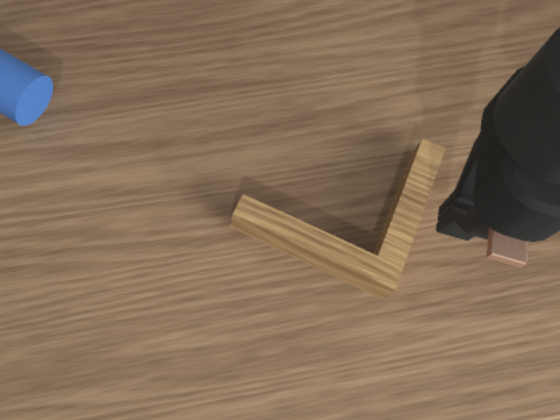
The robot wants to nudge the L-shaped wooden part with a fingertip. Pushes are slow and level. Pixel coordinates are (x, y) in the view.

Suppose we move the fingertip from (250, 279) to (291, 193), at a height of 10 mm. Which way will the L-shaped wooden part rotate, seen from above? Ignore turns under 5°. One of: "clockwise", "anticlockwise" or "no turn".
clockwise

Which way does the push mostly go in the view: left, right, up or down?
up
